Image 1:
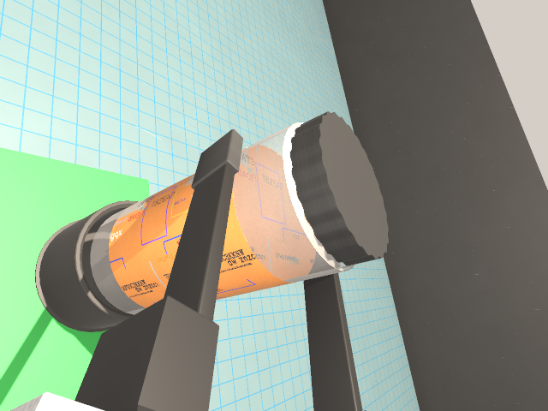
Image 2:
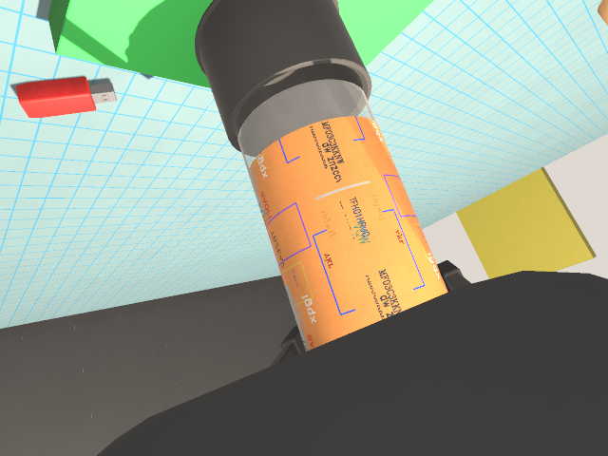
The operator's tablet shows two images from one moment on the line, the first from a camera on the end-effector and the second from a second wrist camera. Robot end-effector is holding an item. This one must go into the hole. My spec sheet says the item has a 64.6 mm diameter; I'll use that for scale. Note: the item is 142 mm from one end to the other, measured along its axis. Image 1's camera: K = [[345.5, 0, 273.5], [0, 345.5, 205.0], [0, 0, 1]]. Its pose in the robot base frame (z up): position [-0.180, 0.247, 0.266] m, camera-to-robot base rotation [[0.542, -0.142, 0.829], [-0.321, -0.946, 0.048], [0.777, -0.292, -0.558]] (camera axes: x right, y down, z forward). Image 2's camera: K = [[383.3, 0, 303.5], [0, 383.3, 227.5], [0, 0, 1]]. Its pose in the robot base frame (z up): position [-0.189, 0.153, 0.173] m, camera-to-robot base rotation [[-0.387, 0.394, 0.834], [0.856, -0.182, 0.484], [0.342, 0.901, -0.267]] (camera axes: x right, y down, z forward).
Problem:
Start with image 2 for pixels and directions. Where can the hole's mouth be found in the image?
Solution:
[301, 116]
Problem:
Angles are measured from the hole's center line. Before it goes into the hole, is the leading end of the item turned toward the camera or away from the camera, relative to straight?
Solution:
toward
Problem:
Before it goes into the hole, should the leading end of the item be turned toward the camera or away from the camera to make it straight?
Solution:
away
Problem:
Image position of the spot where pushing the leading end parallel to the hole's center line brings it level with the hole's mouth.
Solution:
[298, 114]
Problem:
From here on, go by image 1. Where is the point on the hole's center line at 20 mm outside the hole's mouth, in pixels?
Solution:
[158, 250]
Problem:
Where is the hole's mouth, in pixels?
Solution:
[139, 257]
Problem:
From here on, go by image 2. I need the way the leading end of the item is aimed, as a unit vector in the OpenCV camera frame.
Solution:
[-0.32, -0.92, 0.22]
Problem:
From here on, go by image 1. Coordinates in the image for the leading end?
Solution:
[141, 260]
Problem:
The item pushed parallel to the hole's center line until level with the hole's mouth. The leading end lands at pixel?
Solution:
[137, 262]
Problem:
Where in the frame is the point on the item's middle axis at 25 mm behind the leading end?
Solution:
[167, 251]
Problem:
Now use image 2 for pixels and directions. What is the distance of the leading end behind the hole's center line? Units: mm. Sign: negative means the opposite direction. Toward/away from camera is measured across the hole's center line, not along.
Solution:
-2.9
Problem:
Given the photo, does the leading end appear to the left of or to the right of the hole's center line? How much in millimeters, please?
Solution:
0.7 mm left
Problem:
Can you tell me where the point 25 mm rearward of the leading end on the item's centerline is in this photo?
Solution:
[318, 166]
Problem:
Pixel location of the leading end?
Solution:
[301, 121]
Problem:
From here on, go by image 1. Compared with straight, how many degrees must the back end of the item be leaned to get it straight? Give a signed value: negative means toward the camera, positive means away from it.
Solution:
-3°
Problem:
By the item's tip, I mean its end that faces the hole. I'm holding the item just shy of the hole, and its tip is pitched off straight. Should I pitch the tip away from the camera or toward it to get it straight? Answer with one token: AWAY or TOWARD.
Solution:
AWAY
